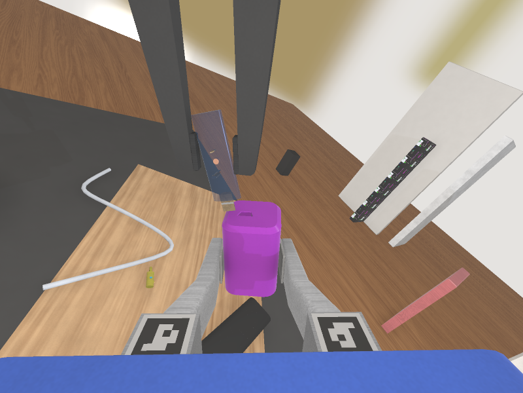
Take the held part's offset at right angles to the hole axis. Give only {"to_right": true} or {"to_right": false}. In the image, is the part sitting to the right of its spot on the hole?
{"to_right": false}
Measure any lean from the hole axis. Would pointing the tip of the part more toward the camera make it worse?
Yes
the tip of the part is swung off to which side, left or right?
right
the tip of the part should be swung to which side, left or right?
left
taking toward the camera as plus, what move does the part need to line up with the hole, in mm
+3 mm
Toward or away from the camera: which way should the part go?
Toward the camera
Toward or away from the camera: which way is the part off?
Away from the camera
